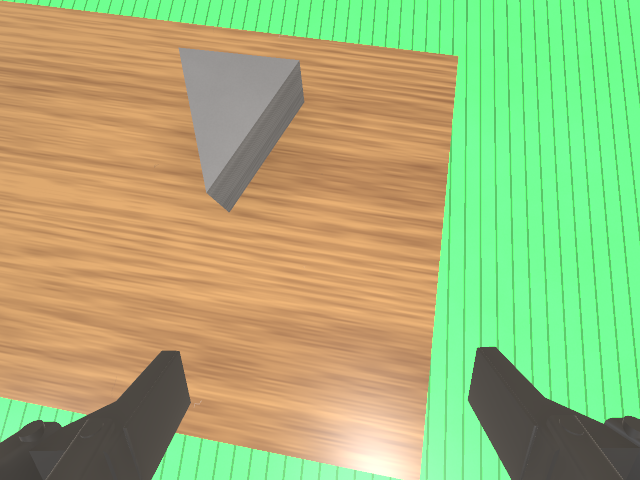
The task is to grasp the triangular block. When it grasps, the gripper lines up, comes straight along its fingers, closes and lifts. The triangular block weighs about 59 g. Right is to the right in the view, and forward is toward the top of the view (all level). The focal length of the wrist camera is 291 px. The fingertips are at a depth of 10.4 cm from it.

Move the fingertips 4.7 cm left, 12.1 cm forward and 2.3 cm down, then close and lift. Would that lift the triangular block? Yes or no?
Yes

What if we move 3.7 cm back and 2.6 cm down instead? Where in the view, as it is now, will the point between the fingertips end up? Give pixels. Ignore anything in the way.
[327, 454]

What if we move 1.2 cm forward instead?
[327, 340]
